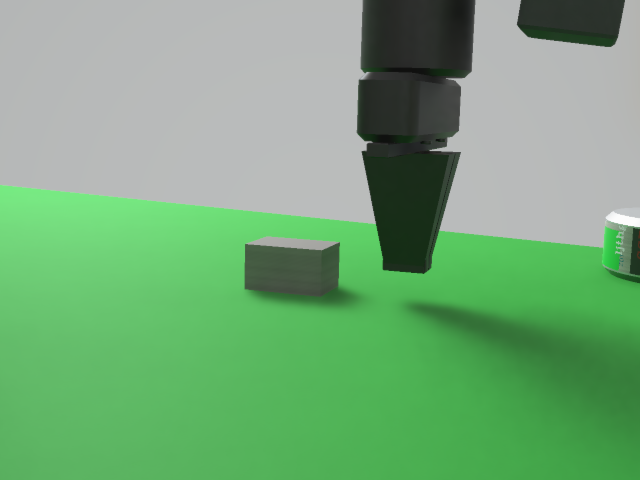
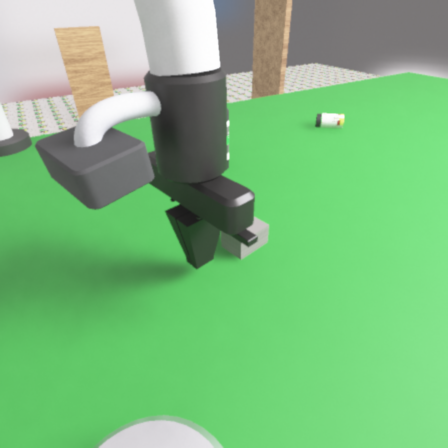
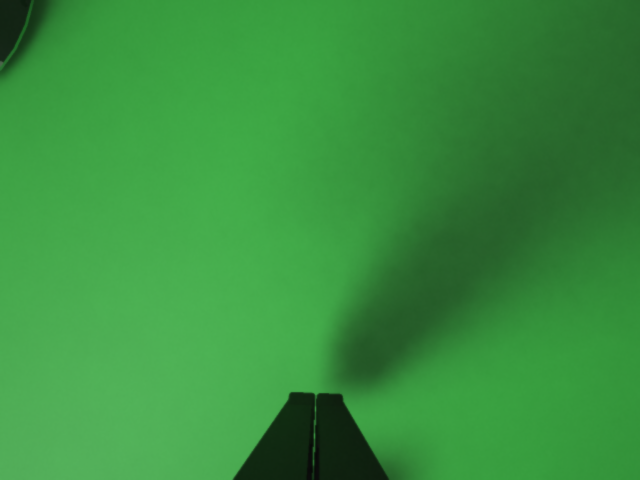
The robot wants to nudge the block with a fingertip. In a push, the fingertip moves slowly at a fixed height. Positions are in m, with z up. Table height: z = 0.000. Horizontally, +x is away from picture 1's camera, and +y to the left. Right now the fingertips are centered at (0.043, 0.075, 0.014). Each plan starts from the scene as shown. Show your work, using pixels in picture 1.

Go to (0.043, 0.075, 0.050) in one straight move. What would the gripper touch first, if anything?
Path of the gripper's tip: (407, 269) to (410, 194)
Height above the table: 0.014 m to 0.050 m
Nothing is in the way.
Answer: Nothing

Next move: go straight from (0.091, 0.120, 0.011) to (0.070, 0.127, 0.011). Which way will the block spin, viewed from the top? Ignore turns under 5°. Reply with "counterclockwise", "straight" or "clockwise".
Center of mass: (292, 265)
Path: (313, 257) to (299, 264)
The line of the push goes through the center of mass.
That leaves almost no lever to turn it.
Answer: straight
